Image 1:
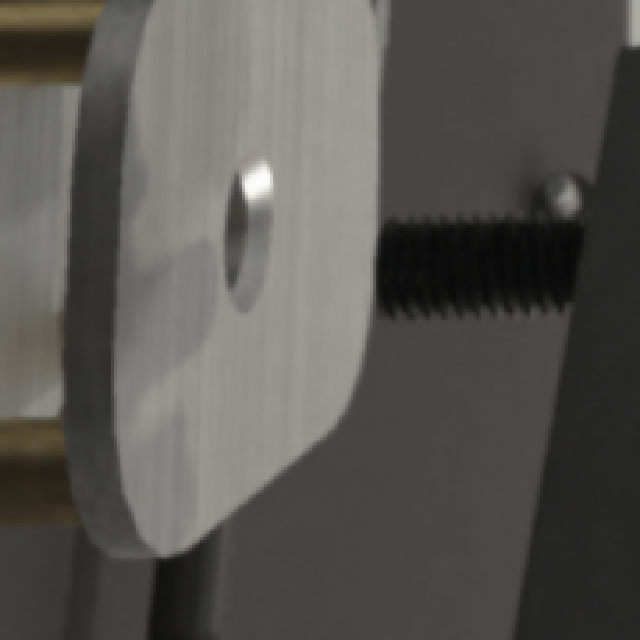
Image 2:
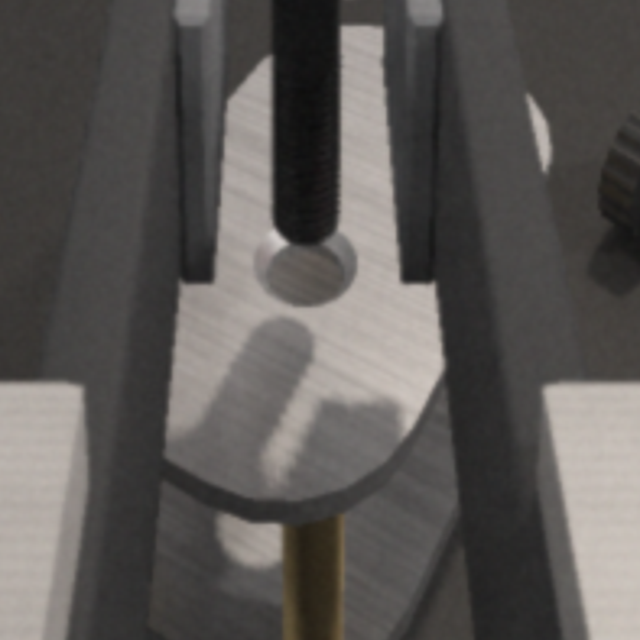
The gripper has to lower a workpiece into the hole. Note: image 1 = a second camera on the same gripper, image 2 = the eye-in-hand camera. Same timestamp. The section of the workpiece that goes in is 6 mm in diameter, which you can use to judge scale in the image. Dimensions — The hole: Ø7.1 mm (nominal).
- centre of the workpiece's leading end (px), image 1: (383, 268)
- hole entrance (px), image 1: (249, 229)
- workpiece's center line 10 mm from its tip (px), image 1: (555, 263)
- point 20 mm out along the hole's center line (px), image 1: (581, 219)
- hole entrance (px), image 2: (305, 262)
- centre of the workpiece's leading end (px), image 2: (305, 220)
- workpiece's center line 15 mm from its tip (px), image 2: (306, 77)
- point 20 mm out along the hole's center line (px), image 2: (305, 82)
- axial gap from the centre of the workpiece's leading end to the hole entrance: 9 mm
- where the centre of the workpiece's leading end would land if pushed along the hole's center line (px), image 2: (305, 301)
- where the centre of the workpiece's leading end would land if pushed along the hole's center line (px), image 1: (229, 273)
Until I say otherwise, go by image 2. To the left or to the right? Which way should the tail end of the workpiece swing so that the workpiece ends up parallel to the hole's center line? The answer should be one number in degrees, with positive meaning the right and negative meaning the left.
0.0
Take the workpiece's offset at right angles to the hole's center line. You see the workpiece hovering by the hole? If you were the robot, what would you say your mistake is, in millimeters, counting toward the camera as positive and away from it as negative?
+4 mm
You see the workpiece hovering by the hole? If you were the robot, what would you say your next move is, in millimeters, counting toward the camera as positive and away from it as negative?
-4 mm
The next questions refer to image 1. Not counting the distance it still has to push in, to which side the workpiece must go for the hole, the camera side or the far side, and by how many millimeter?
To the far side, 3 mm.
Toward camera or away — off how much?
3 mm toward the camera.
